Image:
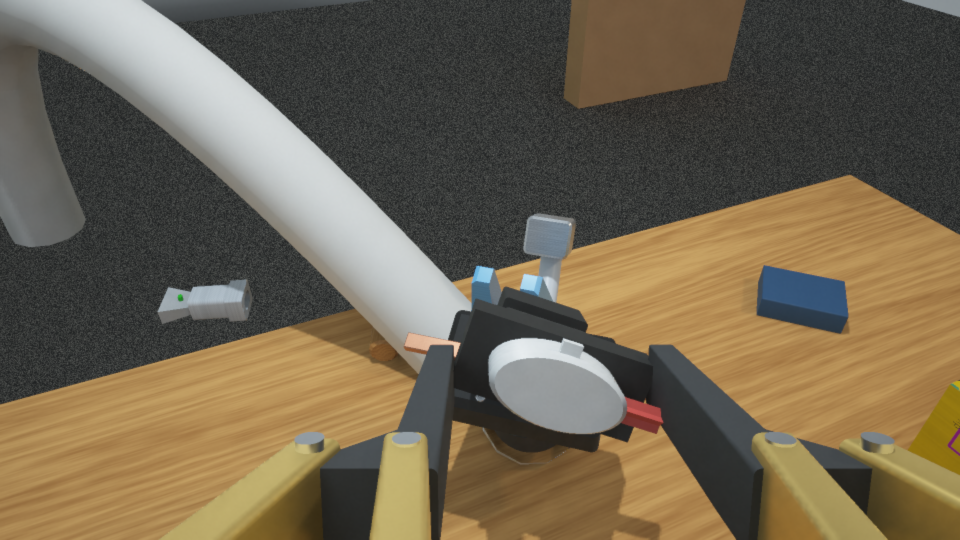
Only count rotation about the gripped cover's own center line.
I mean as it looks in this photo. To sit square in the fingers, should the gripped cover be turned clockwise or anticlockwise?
Anticlockwise

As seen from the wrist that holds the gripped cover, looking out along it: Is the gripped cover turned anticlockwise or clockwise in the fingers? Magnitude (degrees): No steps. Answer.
Clockwise, 18.4°

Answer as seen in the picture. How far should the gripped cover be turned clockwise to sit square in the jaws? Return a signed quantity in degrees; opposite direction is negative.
-18.4

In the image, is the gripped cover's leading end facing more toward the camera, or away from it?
Away
